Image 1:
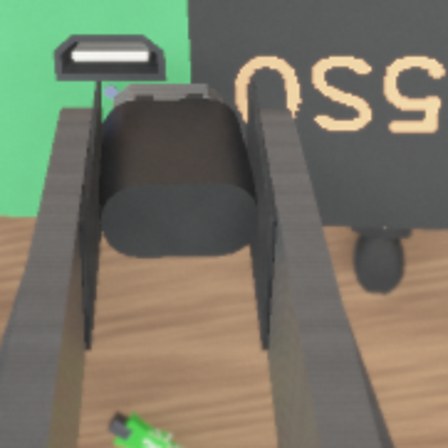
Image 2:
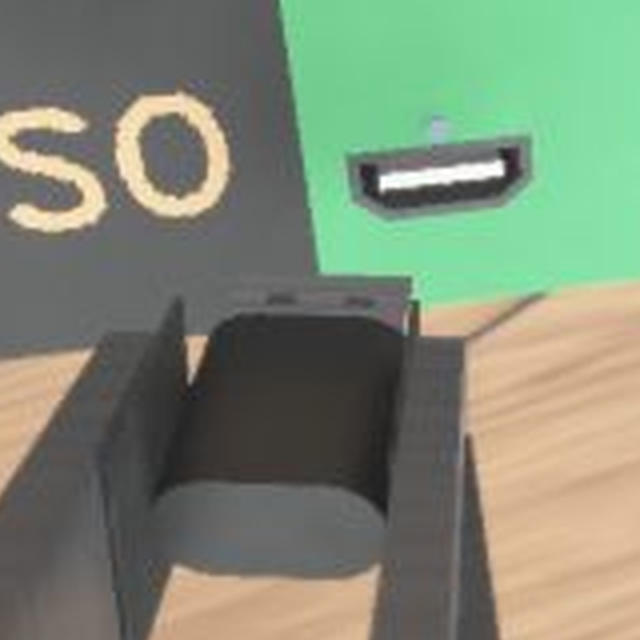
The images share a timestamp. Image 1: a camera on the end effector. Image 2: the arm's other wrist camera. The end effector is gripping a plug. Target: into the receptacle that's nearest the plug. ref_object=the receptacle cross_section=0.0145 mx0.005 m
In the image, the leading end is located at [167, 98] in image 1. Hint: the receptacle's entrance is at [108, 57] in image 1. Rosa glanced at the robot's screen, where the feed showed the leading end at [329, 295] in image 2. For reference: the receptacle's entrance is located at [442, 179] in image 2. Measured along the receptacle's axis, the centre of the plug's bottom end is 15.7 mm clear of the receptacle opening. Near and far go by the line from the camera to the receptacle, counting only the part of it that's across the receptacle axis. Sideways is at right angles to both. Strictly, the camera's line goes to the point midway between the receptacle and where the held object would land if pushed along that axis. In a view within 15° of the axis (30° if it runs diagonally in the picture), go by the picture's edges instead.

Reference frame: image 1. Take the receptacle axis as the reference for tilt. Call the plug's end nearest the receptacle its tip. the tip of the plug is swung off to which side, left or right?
left

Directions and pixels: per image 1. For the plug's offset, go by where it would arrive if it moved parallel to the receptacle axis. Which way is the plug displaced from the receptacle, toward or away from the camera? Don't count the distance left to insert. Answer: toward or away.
toward

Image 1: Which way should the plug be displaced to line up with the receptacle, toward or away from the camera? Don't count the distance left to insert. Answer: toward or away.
away

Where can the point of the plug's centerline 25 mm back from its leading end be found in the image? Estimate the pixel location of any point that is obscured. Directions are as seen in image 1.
[178, 199]

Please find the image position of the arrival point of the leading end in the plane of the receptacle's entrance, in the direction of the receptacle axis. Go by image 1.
[184, 54]

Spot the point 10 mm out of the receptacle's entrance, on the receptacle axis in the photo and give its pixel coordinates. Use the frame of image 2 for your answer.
[456, 237]

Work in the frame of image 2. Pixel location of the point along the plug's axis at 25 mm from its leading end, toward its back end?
[279, 491]

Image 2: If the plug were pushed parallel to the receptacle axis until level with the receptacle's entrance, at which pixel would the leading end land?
[317, 199]
